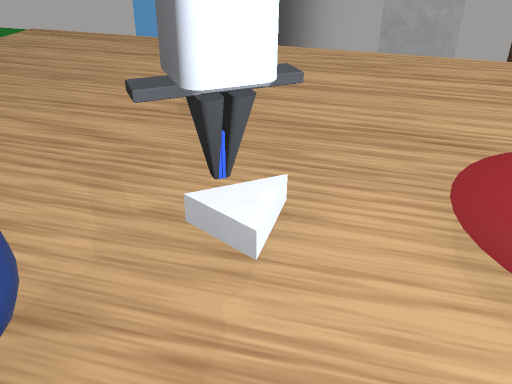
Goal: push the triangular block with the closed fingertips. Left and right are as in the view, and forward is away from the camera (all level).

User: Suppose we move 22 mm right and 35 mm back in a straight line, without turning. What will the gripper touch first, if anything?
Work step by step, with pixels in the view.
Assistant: Path of the gripper's tip: (220, 175) to (261, 208)
Height above the table: 12 mm to 12 mm
After 15 mm, a finger hits the triangular block at (238, 183).
Answer: The triangular block
